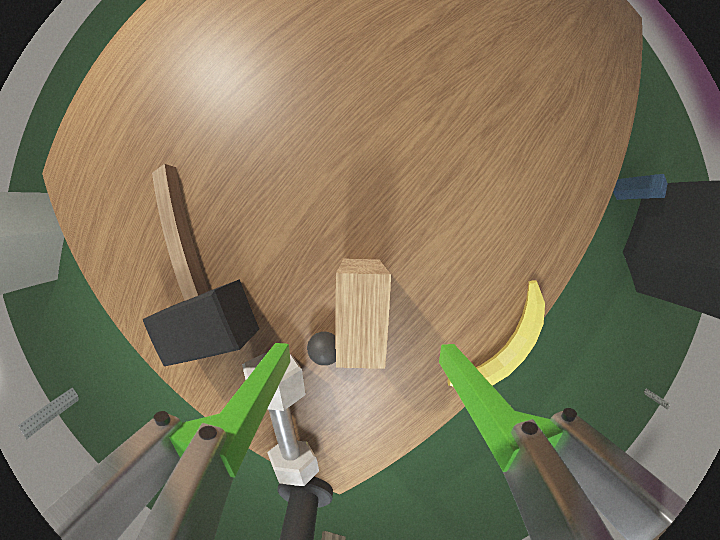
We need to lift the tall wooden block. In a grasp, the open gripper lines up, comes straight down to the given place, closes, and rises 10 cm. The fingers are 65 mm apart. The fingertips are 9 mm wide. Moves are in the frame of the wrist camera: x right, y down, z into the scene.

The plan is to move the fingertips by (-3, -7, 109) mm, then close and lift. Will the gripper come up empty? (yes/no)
no
